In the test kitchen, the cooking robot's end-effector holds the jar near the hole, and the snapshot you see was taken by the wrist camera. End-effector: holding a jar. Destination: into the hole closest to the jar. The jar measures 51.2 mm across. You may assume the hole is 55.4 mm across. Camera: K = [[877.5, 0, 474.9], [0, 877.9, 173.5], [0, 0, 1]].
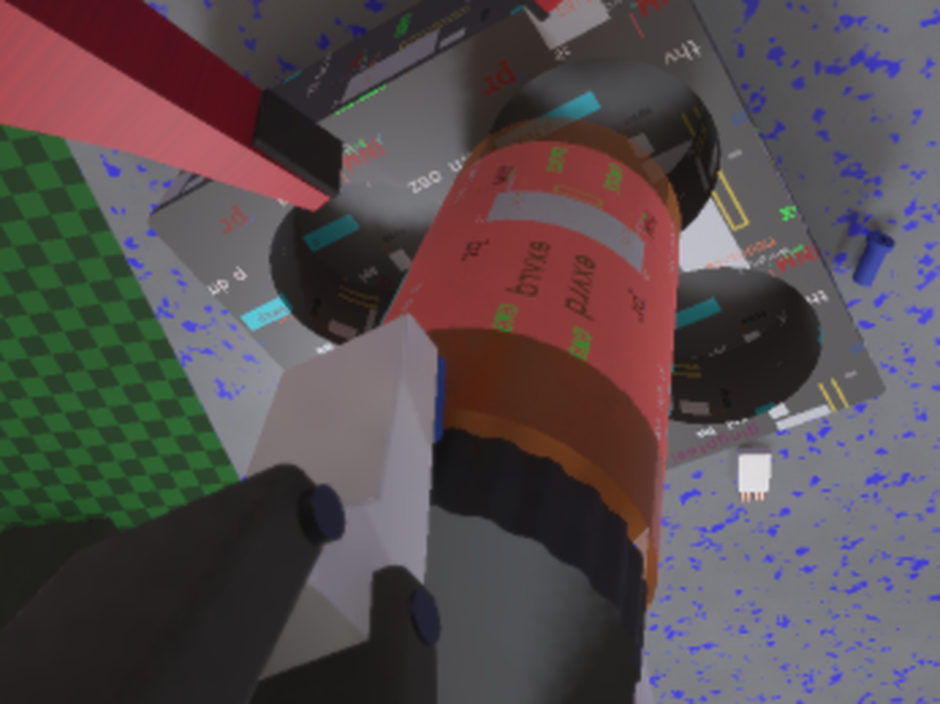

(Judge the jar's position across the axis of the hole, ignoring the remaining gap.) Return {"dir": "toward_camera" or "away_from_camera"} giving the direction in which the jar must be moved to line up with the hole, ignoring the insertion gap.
{"dir": "toward_camera"}
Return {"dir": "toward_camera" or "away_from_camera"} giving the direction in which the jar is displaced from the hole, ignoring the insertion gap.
{"dir": "away_from_camera"}
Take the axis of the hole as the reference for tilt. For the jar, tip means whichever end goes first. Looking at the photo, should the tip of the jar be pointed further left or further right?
It should be pointed further left.
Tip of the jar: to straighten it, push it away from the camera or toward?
Toward
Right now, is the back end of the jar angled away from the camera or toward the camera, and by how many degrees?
Toward the camera, 2 degrees
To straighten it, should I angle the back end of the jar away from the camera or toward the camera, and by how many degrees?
Away from the camera, 2 degrees
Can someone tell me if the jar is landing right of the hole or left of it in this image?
It's landing left of it.
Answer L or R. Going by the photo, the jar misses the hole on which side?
L
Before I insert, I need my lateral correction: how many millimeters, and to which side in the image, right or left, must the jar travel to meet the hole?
9.5 mm, right
